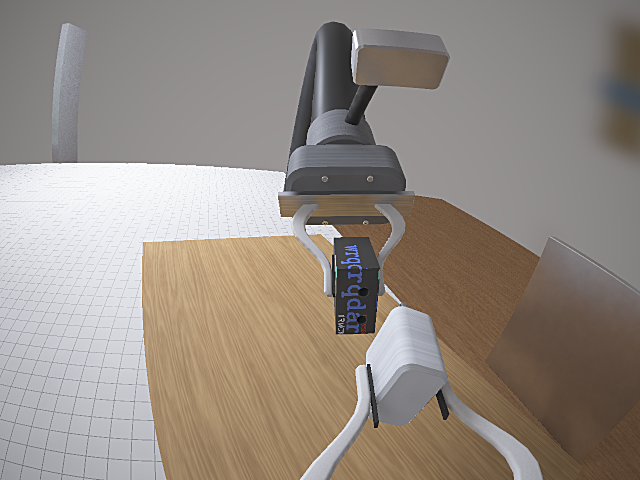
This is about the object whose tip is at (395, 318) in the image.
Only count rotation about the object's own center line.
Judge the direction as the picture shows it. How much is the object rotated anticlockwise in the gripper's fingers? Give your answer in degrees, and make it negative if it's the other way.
-21
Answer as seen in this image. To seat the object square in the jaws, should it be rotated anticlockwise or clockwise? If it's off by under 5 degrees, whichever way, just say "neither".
Anticlockwise
